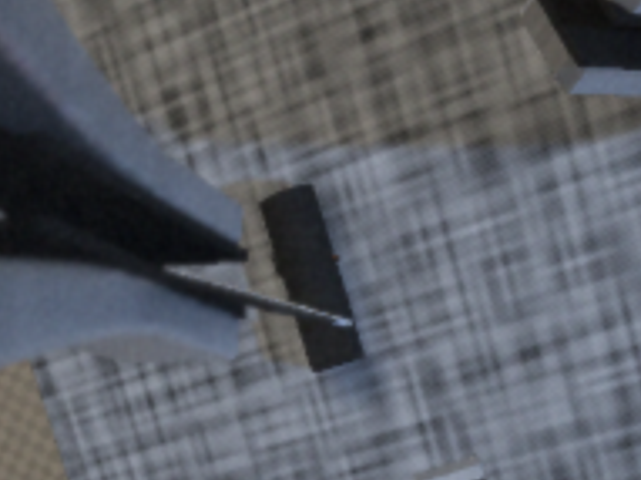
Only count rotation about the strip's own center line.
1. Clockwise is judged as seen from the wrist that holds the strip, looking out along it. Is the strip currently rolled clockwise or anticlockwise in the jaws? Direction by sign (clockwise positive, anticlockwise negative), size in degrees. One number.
16
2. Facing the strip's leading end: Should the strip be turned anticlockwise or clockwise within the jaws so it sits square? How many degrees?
clockwise, 16°
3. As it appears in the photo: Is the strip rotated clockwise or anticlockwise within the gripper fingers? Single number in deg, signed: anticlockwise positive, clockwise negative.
-16
